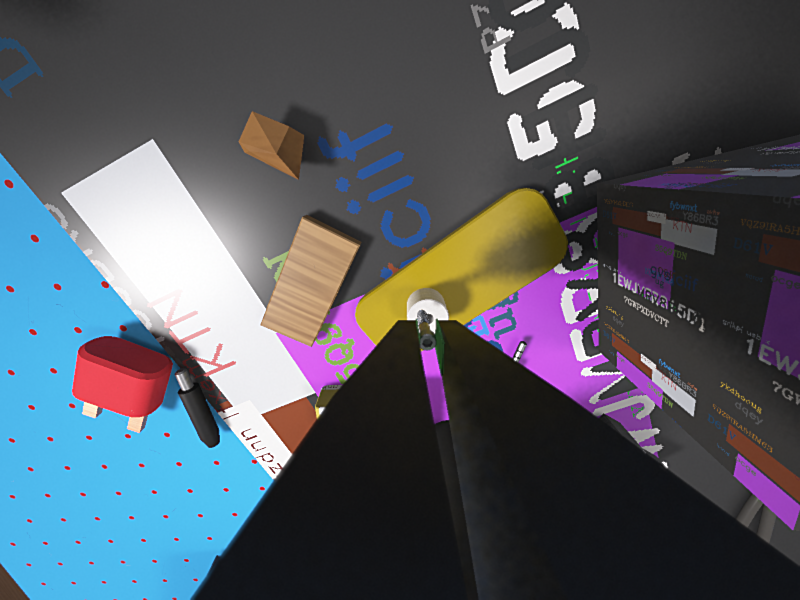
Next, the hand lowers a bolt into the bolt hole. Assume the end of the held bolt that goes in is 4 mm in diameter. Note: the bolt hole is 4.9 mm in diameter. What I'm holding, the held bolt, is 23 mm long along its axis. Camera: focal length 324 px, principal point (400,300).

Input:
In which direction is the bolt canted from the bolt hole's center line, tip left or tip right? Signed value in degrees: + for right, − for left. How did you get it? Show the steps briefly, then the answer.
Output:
Tip at (421,314)
20 mm back along its center line: (426,339)
If it were straight, that would be at (425,339)
The difference has a component of 1.2 px right
At about 3.01 px/mm, that's 1.2 / 3.01 = 0.4 mm
Its back end leans asin(0.4 / 20) = 1° that way, so its tip points left
Answer: -1
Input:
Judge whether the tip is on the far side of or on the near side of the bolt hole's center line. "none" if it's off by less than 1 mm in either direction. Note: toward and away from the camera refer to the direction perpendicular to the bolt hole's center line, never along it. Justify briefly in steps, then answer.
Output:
Tip at (421,314), bolt hole at (428,319)
Gap along the axis ≈ 7.9 mm
Pushed straight in, it lands at (420,306)
Its miss has a component of 13.9 px to the near side
Scale that way ≈ 2.19 px/mm
Offset = 13.9 / 2.19 = 6.3 mm
Answer: near side
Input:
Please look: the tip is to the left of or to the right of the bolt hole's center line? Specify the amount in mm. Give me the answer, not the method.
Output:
left, 2.2 mm
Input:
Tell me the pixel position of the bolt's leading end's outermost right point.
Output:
(426,313)
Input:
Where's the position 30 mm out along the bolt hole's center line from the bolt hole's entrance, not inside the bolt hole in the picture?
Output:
(435,357)
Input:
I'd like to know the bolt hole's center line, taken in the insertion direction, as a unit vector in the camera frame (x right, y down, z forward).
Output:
[0.00, -0.38, 0.93]
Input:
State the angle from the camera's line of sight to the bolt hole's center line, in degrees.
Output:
26°
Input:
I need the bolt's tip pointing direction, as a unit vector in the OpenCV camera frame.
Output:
[-0.02, -0.38, 0.93]
